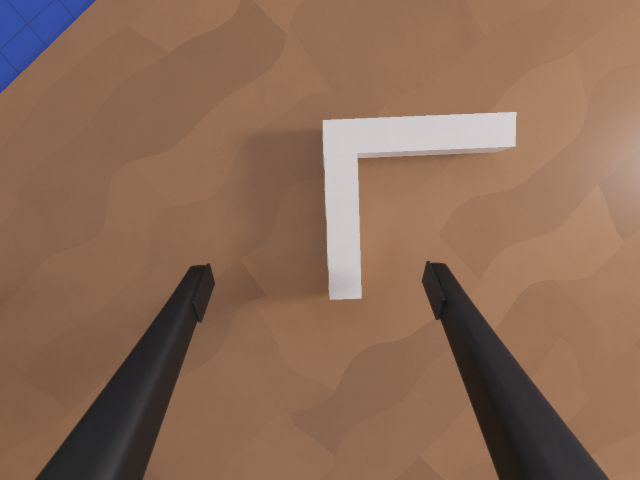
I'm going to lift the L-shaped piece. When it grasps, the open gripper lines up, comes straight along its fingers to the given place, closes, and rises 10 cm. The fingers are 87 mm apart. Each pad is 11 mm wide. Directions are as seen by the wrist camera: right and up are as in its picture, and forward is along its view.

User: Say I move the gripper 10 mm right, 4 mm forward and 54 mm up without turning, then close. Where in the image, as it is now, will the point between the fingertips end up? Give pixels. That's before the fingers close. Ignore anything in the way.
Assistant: [342, 144]

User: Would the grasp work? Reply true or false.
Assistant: false

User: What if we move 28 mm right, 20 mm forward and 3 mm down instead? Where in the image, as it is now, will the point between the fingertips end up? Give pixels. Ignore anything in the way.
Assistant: [378, 273]

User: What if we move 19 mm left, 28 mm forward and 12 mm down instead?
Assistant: [280, 290]

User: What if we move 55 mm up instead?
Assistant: [318, 138]
